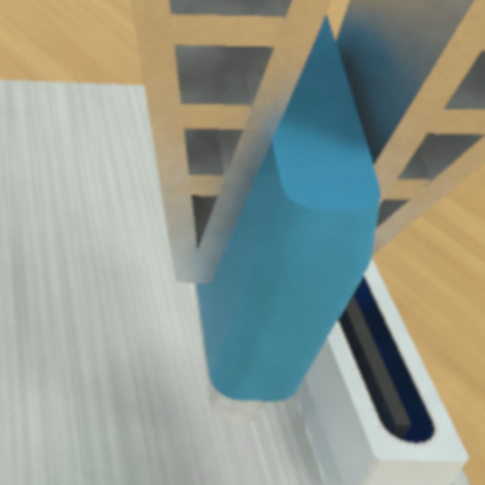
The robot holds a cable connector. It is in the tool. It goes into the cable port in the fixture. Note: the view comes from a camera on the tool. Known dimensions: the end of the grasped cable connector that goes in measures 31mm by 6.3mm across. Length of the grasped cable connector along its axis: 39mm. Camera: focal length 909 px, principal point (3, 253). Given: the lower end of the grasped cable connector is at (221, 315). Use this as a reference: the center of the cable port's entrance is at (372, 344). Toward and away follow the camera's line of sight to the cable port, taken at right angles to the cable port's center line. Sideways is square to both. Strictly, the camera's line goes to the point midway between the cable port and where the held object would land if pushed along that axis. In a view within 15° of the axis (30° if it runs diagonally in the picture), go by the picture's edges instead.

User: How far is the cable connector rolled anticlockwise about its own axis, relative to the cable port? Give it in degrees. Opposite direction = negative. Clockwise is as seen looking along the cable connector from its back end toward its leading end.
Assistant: -3
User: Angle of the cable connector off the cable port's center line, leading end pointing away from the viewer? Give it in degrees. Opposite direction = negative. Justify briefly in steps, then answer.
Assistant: Leading end at (221, 315)
30 mm back along its center line: (282, 157)
If it were straight, that would be at (287, 122)
The difference has a component of 30.1 px toward the viewer
At about 5.37 px/mm, that's 30.1 / 5.37 = 5.6 mm
Its back end leans asin(5.6 / 30) = 11° that way, so its leading end points away from the viewer
So: 11
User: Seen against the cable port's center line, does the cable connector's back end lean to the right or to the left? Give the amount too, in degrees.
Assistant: 2° right
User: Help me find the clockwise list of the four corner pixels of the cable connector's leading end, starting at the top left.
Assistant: (185, 222), (230, 223), (264, 423), (211, 422)
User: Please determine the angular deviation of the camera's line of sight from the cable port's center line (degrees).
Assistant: 48
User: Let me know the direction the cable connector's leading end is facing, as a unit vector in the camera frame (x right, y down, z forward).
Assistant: [-0.01, 0.60, 0.80]
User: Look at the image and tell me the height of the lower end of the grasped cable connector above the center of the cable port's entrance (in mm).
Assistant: 3.0
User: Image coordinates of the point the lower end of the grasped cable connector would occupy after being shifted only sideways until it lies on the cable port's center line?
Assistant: (379, 328)
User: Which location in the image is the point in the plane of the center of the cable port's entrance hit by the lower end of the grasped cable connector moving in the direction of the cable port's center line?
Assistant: (216, 331)
